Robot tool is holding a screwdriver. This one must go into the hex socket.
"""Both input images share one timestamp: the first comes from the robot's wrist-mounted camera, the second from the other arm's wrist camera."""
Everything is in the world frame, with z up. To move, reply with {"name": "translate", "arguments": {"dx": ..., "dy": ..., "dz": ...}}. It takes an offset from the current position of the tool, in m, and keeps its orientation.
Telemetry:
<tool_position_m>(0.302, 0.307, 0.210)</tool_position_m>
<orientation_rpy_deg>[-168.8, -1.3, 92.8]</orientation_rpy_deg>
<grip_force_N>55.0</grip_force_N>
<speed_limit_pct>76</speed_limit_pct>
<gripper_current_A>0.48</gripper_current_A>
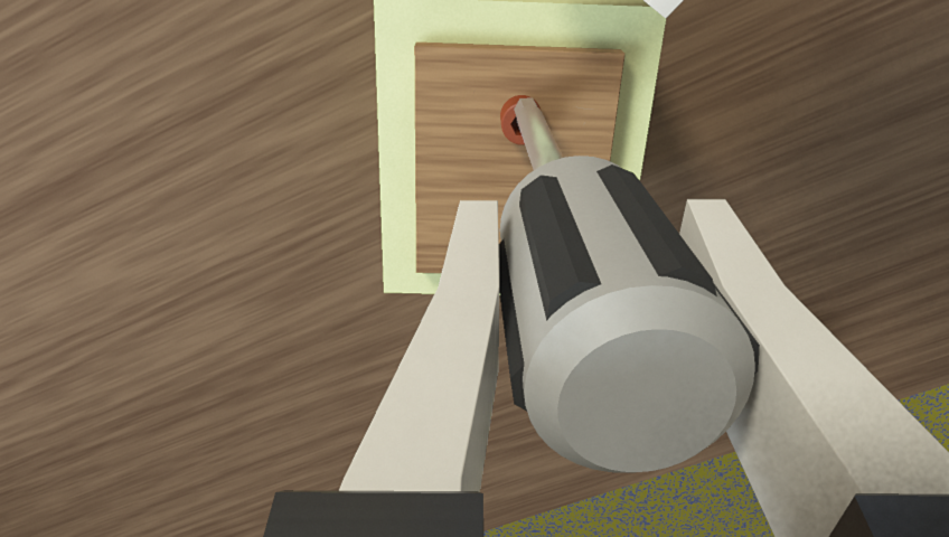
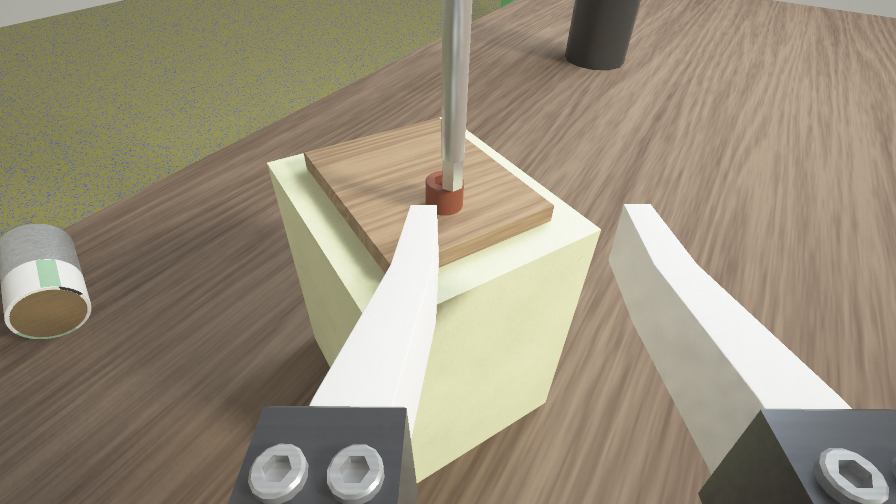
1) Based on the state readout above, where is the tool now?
(0.302, 0.307, 0.210)
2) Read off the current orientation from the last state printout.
[-168.8, -1.3, 92.8]
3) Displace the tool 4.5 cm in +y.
{"name": "translate", "arguments": {"dx": 0.000, "dy": 0.045, "dz": 0.000}}
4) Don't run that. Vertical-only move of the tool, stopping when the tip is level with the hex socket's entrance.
{"name": "translate", "arguments": {"dx": 0.000, "dy": 0.000, "dz": -0.001}}
